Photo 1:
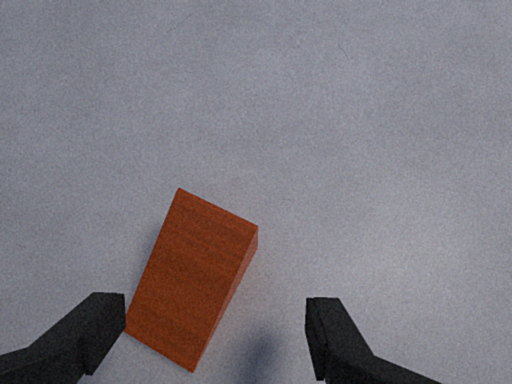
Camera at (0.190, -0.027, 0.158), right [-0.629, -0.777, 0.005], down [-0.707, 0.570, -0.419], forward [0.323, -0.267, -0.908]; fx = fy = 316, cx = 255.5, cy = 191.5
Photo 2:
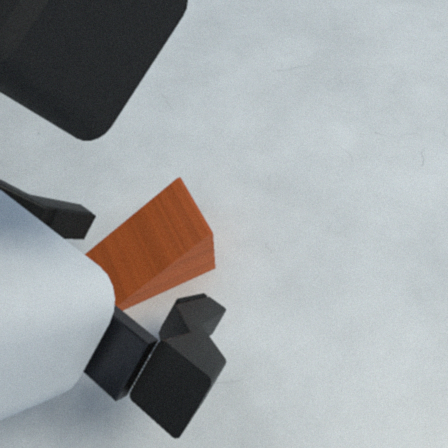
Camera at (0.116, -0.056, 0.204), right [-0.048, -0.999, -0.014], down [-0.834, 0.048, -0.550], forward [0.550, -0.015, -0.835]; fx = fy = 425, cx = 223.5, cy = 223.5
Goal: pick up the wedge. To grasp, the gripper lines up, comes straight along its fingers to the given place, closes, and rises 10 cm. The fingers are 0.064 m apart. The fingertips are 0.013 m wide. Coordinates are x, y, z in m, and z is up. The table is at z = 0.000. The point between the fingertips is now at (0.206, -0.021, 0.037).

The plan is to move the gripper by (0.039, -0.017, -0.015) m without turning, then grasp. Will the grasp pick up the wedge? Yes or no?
Yes

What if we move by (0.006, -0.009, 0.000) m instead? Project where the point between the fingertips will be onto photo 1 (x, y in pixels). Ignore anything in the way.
(225, 283)

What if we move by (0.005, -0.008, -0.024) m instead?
(230, 294)

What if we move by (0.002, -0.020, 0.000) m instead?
(255, 270)

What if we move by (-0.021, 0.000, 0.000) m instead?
(251, 363)

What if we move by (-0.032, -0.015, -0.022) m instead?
(300, 357)
